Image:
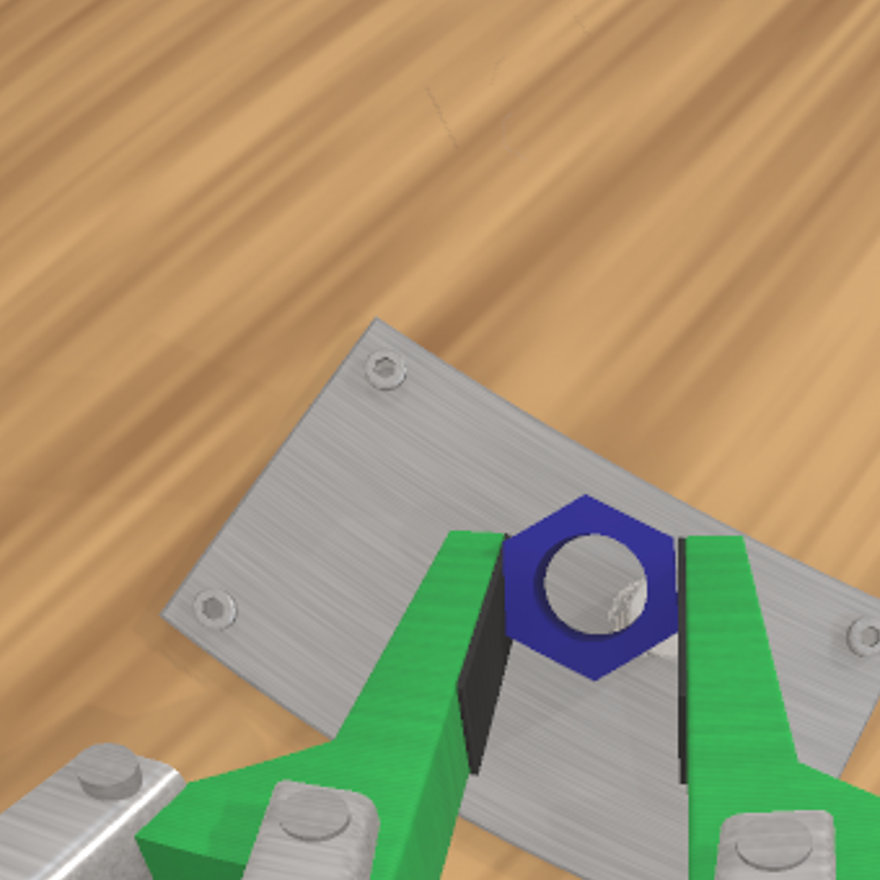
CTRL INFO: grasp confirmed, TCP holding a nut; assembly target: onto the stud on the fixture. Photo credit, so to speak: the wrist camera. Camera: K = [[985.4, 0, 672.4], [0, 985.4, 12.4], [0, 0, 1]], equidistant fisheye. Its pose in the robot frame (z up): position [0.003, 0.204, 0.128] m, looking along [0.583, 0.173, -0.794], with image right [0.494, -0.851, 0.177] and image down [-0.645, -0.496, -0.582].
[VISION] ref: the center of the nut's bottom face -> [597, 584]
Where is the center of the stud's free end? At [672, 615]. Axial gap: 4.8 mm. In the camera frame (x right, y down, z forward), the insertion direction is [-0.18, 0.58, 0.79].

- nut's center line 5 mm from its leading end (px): [593, 586]
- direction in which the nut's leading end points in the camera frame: [0.01, 0.51, 0.86]
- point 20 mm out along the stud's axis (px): [712, 610]
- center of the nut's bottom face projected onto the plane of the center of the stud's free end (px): [592, 586]
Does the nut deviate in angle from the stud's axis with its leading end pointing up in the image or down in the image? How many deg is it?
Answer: up, 5°
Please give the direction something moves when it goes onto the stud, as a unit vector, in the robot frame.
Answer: [0.00, 0.00, -1.00]
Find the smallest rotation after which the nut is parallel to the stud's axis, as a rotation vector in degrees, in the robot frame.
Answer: [7, 10, 0]
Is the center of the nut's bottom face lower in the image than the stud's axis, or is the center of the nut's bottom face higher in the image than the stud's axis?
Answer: higher
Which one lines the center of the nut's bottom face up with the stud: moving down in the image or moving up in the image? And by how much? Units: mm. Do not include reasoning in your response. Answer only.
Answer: down, 3.0 mm
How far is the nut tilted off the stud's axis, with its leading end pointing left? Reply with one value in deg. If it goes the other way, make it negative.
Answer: -11
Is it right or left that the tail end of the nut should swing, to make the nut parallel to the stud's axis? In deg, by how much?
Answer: right, 11°
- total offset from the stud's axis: 9.0 mm
